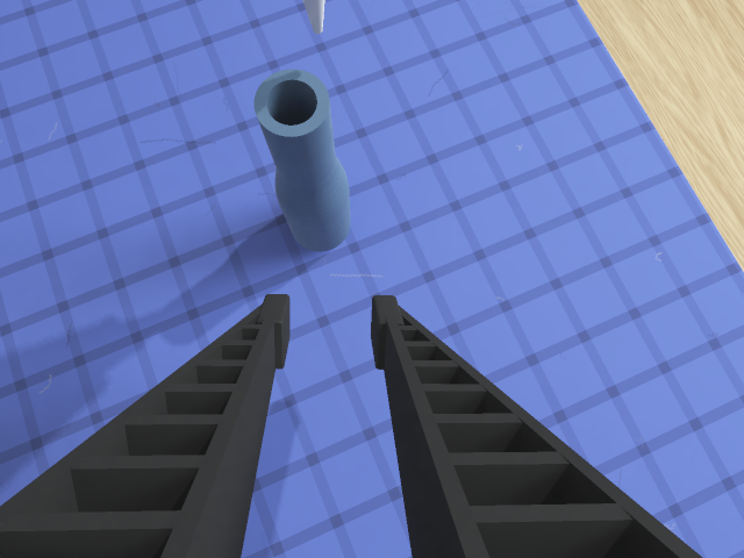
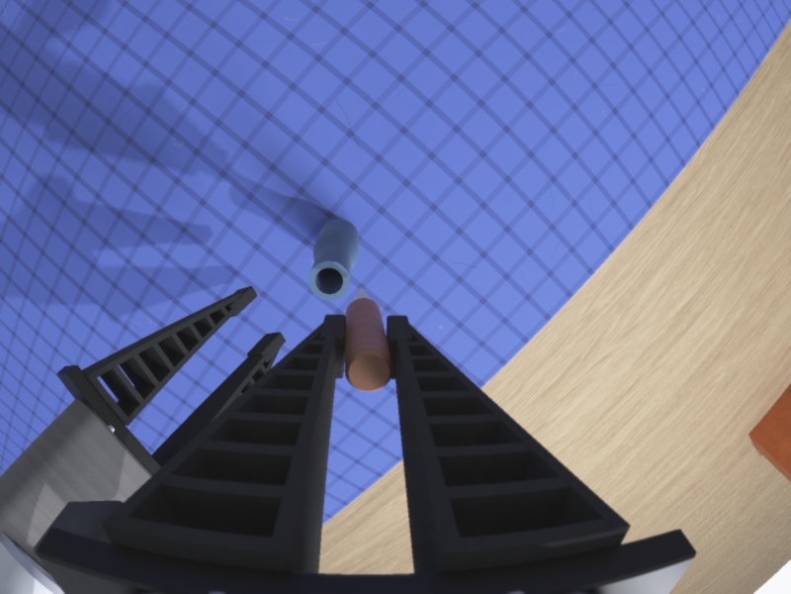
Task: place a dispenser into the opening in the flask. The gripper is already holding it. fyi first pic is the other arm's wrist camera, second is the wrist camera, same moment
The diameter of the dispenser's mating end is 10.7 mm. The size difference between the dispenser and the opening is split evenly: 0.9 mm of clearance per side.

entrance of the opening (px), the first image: (291, 102)
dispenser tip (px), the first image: (318, 30)
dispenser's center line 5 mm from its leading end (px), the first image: (315, 13)
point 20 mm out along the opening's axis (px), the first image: (278, 47)
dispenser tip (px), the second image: (360, 290)
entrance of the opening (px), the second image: (329, 281)
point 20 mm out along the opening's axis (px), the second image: (325, 296)
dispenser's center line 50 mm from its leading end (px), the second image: (365, 336)
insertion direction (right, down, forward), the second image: [-0.08, -0.34, 0.94]
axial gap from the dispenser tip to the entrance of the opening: 10.1 mm
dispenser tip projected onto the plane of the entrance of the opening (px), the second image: (360, 282)
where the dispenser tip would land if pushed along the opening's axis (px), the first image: (321, 58)

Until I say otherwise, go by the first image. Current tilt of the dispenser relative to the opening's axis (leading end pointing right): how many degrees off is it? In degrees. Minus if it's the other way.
1

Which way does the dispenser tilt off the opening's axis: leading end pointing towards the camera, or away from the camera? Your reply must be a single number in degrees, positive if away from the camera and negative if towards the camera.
-2

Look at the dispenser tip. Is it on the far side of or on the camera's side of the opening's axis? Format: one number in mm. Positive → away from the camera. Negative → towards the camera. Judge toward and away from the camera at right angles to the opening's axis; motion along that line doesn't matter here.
11.0

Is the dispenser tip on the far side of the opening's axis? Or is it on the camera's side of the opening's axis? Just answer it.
far side

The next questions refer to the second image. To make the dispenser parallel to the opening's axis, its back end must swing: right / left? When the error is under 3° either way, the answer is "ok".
ok

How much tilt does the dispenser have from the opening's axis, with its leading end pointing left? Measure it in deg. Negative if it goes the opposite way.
1
